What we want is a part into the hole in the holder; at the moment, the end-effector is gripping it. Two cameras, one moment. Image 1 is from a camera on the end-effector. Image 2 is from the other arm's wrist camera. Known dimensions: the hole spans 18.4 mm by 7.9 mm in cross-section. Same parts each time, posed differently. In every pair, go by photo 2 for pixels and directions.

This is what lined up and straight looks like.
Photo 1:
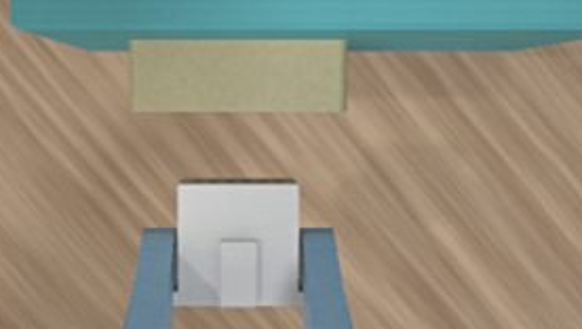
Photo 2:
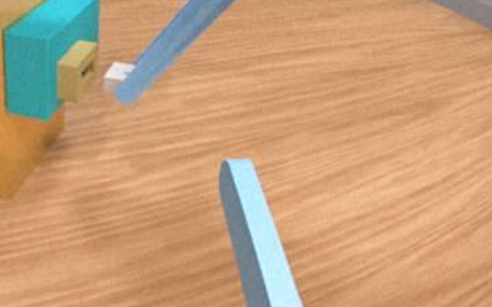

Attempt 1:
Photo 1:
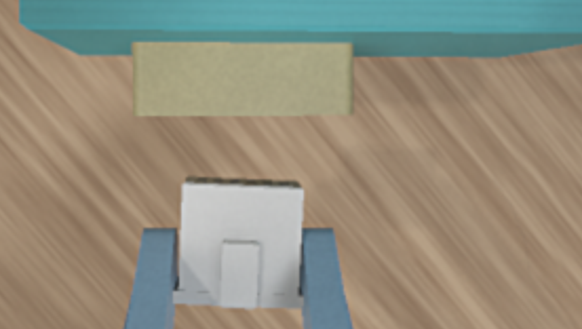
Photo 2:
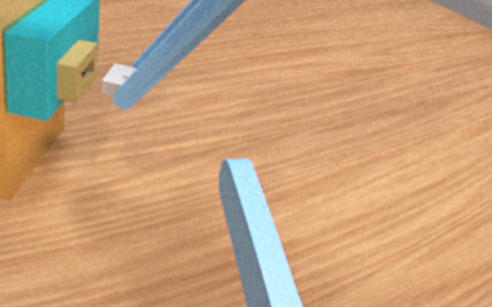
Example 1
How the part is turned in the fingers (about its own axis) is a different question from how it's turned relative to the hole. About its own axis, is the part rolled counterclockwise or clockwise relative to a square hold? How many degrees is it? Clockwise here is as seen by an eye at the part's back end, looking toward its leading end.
0.0°
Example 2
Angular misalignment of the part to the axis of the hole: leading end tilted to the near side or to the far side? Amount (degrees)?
0.9° to the far side
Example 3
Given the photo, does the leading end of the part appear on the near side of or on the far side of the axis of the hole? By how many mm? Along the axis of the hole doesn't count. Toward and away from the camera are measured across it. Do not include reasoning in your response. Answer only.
1 mm to the far side
